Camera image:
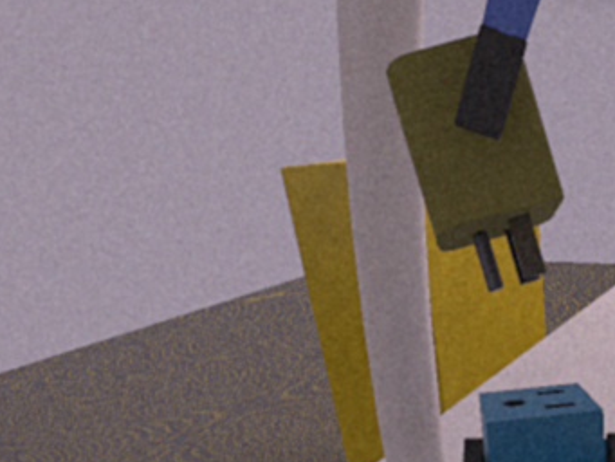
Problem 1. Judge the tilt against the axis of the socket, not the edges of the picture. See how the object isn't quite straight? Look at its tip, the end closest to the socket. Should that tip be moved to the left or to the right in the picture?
Left
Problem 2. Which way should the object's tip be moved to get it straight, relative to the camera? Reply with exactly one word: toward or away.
away
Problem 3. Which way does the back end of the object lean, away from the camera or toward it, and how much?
Away from the camera, 11 degrees.
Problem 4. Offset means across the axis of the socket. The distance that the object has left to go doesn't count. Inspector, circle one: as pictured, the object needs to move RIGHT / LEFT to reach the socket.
Right
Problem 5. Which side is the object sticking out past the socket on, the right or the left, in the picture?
left
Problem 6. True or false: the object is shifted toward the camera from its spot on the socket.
False
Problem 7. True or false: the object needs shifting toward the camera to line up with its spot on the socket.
True
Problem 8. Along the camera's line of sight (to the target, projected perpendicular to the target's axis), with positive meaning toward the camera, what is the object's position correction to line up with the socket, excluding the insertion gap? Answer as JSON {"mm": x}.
{"mm": 19.8}
